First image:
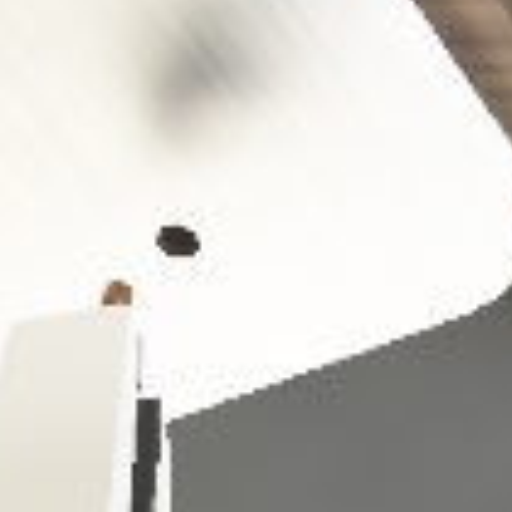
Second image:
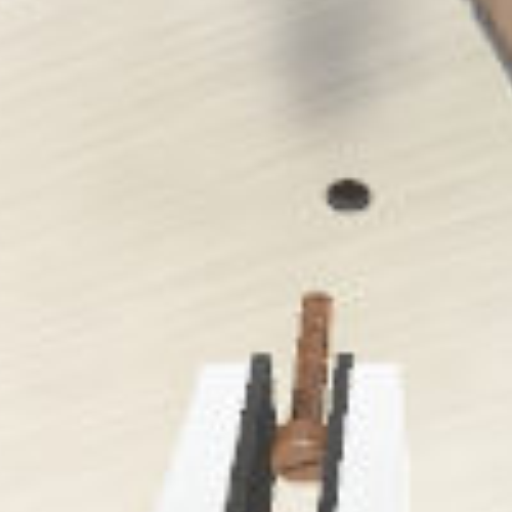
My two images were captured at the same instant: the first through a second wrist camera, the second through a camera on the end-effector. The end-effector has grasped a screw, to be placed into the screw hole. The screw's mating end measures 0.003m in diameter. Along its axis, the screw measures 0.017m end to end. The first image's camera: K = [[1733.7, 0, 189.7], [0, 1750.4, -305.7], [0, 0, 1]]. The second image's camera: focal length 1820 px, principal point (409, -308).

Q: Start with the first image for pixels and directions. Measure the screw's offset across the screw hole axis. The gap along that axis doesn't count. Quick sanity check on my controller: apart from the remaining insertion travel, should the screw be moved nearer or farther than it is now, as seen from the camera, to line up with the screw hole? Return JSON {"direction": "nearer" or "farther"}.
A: {"direction": "farther"}
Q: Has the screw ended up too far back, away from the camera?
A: No
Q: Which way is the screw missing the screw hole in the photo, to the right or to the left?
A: It's missing it to the left.
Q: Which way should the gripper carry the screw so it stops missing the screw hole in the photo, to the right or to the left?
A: It should carry it to the right.
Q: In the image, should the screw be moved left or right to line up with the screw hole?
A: Right
